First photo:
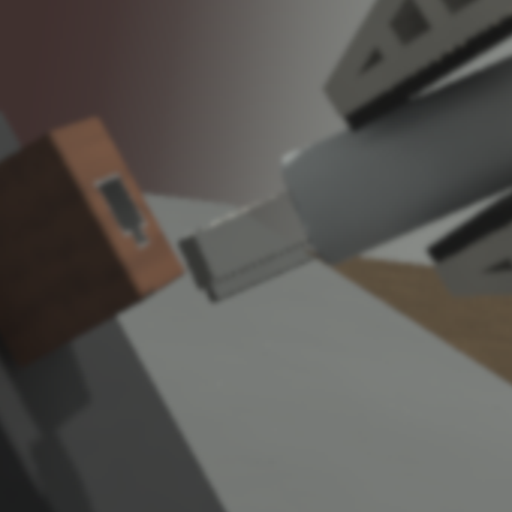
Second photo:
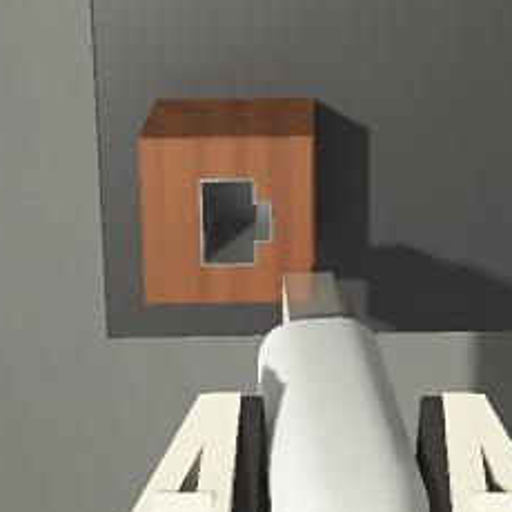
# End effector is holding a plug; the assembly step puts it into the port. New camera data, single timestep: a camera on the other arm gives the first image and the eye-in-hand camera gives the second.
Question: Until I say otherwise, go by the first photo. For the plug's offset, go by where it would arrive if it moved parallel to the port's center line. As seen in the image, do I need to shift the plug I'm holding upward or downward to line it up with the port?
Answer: upward
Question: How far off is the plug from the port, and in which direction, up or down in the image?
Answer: 11 mm down
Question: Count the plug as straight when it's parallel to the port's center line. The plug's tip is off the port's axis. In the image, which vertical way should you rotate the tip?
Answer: Down
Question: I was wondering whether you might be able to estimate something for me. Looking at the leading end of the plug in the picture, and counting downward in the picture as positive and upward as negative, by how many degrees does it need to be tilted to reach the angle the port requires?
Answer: +5°
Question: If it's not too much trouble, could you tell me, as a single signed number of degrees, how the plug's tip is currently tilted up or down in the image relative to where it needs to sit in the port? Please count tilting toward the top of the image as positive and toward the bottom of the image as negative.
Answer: +5°
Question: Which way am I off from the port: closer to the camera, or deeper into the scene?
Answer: Closer to the camera.
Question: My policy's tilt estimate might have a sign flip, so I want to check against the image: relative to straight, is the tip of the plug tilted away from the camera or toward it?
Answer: The tip is tilted toward the camera.
